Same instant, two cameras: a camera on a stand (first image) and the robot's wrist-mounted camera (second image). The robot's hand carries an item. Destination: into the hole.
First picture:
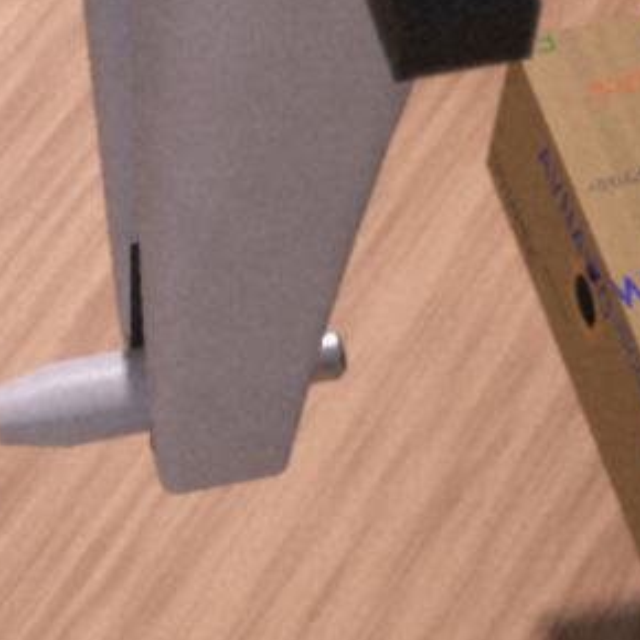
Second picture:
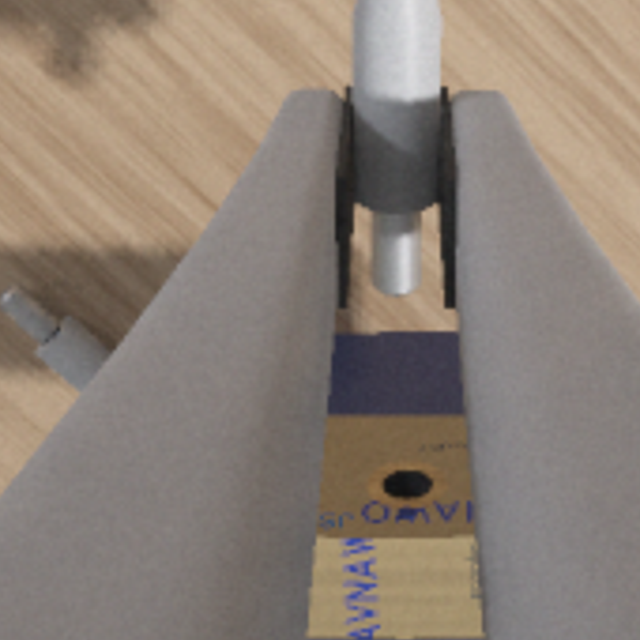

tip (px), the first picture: (342, 352)
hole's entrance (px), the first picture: (585, 300)
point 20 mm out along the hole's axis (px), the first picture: (408, 338)
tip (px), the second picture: (396, 288)
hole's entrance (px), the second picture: (407, 484)
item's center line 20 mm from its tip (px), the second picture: (396, 116)
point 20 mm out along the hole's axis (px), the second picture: (403, 343)
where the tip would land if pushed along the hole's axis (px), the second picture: (402, 490)
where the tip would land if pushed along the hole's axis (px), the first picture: (589, 299)

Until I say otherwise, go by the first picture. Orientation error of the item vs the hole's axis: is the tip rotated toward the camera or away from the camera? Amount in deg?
1° toward

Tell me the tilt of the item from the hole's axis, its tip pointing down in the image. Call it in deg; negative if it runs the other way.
1

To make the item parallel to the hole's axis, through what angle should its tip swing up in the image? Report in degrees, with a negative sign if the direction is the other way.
1

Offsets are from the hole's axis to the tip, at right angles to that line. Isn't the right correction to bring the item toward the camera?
No

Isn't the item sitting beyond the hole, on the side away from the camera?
No

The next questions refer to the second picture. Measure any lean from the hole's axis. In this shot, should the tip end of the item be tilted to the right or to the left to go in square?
It should be tilted to the right.

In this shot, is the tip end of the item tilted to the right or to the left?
It's tilted to the left.
